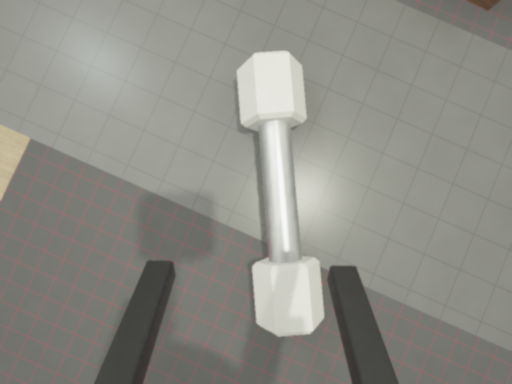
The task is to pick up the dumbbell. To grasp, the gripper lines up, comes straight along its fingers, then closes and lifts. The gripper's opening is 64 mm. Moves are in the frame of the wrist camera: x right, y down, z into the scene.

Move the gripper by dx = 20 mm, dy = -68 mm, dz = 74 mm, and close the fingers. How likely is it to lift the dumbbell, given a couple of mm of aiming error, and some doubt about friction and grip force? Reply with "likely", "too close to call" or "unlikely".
unlikely
